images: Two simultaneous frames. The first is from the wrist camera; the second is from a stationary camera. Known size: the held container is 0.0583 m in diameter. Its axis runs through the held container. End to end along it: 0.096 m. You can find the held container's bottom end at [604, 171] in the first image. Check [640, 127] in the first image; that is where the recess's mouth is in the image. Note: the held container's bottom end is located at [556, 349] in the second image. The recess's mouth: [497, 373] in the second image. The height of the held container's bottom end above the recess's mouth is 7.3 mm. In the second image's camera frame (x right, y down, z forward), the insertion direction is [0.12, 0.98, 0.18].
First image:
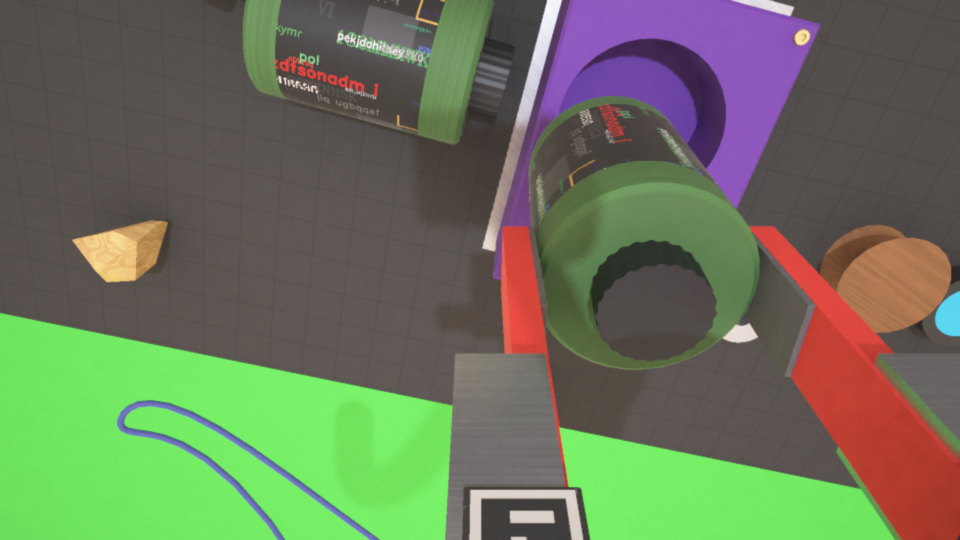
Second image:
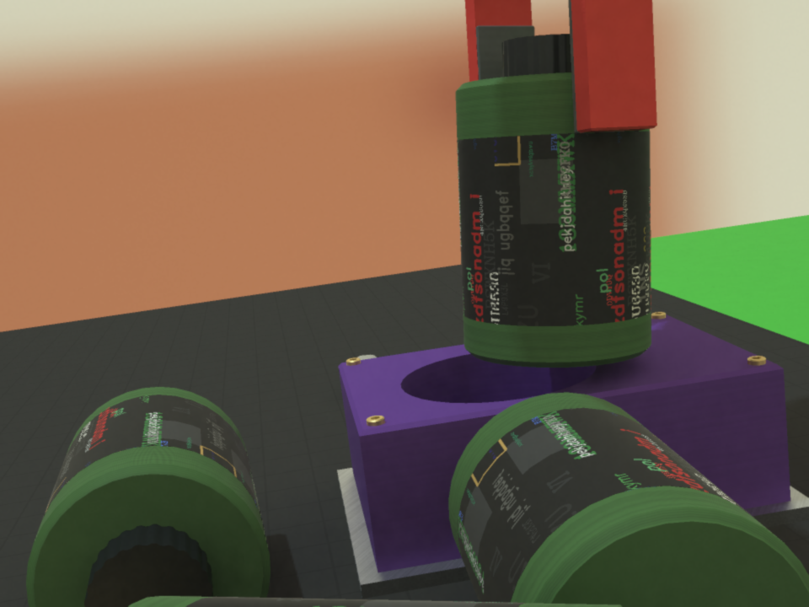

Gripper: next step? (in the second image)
Swing the held container's back end 4.3 degrees to the left and 2.7 degrees nearer to the camera, pivoting on its leading end. Shift the held container 20 mm to the left and 5 mm further from the camera. Then push it straight in.
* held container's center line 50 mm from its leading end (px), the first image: [625, 230]
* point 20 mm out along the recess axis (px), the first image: [650, 139]
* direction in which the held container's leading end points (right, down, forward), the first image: [0.05, -0.51, 0.86]
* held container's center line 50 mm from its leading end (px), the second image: [553, 190]
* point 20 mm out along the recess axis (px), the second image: [490, 313]
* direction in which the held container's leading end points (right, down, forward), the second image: [0.04, 0.99, 0.14]
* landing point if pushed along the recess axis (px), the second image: [558, 371]
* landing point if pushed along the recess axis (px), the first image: [602, 165]
